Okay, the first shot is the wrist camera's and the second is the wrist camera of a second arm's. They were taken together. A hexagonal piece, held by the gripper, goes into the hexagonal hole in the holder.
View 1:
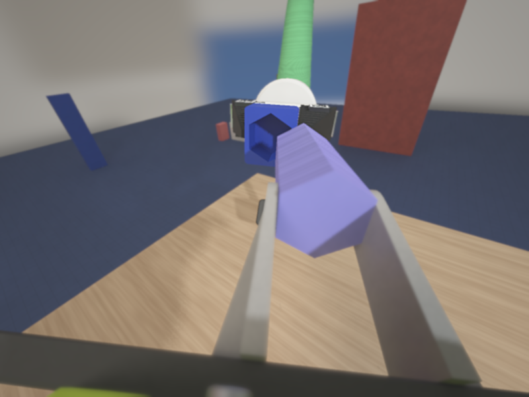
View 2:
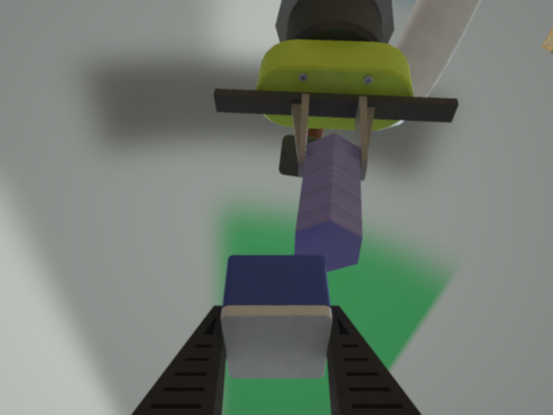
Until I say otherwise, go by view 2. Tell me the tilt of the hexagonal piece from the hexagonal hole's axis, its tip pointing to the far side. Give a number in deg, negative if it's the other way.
-1
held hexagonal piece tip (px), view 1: (299, 151)
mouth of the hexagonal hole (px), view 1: (269, 138)
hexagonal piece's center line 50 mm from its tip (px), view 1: (315, 196)
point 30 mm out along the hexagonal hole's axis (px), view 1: (260, 153)
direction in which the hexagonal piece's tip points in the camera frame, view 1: [0.04, -0.50, 0.87]
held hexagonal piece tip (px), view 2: (327, 248)
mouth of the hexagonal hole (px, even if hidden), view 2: (276, 289)
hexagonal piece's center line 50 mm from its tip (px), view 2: (331, 173)
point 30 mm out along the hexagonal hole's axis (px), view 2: (276, 231)
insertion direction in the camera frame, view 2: [0.00, 0.66, -0.76]
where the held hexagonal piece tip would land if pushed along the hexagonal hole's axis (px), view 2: (332, 289)
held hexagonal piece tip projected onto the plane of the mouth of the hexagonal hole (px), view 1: (300, 142)

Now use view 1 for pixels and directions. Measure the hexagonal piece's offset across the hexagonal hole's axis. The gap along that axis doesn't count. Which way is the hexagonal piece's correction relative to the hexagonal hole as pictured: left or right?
Left

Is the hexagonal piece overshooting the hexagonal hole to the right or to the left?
right
